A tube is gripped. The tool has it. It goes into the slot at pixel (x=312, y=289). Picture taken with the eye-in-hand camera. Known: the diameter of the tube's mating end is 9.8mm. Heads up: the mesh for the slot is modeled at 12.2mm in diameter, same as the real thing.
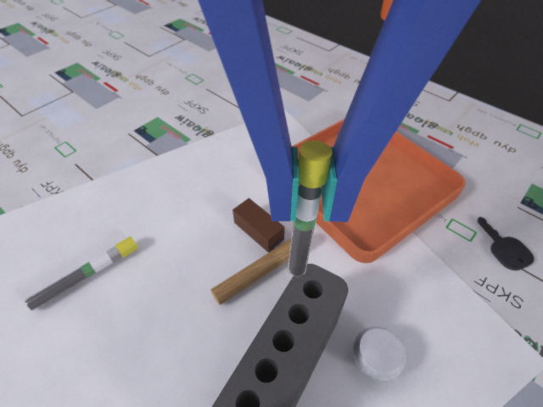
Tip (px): (296, 270)
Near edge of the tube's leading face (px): (295, 277)
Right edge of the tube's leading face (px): (304, 271)
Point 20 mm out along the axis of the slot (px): (315, 273)
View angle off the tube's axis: 32°
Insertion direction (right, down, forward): [0.00, 0.63, 0.77]
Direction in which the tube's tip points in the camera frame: [-0.04, 0.67, 0.74]
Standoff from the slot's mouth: 33 mm
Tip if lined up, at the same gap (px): (318, 261)
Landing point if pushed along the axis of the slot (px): (293, 297)

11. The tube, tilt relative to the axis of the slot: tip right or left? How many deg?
1° left

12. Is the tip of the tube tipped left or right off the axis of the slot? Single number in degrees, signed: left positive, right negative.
1

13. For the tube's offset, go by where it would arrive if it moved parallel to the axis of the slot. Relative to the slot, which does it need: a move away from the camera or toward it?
away

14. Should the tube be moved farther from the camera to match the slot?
Yes

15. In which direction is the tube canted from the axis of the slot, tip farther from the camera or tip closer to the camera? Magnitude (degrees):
3° closer
